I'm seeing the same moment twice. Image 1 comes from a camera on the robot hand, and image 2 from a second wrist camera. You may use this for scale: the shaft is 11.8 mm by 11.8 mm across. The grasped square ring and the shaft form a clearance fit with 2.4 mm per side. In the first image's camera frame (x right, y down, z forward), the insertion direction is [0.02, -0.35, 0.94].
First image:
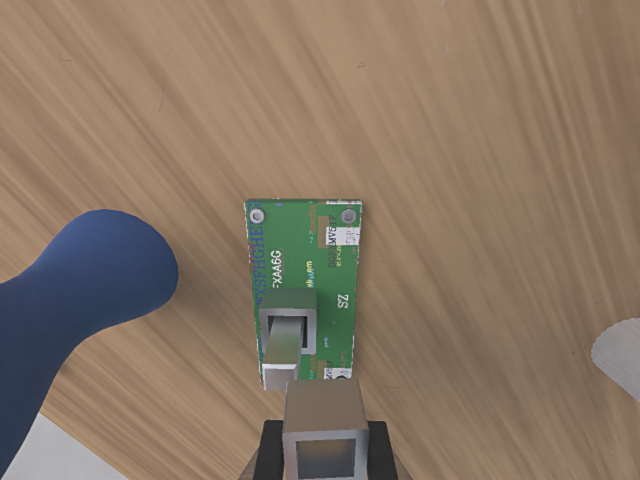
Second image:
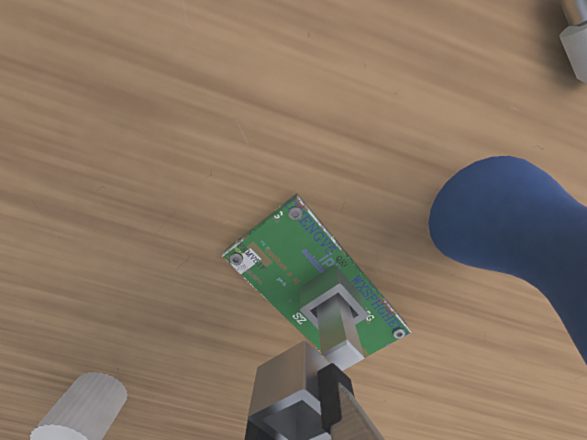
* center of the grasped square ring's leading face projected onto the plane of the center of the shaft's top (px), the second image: (300, 364)
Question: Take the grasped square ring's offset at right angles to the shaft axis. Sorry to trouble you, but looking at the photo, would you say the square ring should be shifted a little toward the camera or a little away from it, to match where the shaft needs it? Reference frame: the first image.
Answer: toward
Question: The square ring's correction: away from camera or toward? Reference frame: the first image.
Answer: Toward the camera.
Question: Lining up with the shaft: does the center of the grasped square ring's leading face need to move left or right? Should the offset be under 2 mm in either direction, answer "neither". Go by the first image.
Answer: left
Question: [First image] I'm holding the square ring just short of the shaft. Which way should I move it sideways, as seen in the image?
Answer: Left.
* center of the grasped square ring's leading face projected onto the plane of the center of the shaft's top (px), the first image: (322, 396)
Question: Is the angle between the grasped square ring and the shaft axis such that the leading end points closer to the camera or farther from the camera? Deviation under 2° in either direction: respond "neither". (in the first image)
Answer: neither
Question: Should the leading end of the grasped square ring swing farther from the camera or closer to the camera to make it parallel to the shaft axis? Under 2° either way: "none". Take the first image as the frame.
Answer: none
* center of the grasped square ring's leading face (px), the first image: (322, 404)
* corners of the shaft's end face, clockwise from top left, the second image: (324, 356), (346, 344), (361, 360), (340, 371)
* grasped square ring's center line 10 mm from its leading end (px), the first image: (324, 434)
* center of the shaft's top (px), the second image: (343, 358)
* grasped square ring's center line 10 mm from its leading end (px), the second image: (299, 400)
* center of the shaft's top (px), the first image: (279, 379)
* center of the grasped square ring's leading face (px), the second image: (300, 372)
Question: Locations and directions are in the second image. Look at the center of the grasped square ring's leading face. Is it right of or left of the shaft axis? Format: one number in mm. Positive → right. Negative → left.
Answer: -16.6
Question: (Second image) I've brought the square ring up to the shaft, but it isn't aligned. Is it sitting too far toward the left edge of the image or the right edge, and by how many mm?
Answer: The left edge, 16.6 mm
